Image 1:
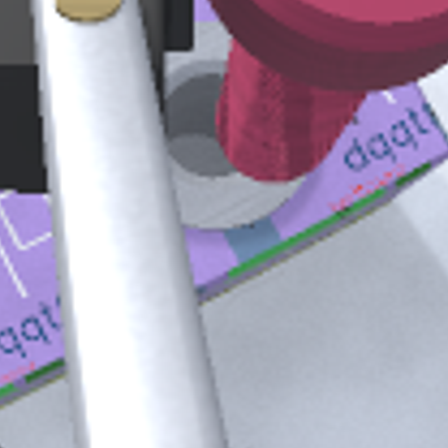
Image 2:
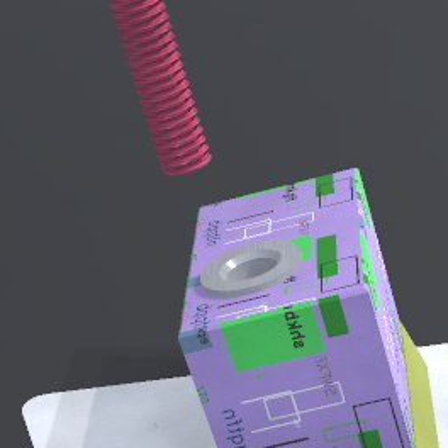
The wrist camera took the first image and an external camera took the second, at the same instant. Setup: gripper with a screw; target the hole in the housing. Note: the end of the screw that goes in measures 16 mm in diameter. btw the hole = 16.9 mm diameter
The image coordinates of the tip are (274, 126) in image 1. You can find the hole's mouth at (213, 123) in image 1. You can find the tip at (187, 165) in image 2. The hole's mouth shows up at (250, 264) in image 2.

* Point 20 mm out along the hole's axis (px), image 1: (222, 99)
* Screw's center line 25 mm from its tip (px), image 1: (289, 91)
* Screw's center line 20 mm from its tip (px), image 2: (168, 103)
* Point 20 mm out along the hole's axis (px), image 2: (232, 208)
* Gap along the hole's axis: 37.7 mm
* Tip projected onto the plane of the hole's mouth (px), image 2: (223, 273)
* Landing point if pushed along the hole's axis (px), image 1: (250, 167)
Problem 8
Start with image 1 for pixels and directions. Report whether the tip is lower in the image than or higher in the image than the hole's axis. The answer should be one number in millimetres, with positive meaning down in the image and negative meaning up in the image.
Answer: 6.9
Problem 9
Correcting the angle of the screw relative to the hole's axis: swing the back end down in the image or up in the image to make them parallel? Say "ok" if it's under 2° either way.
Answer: ok
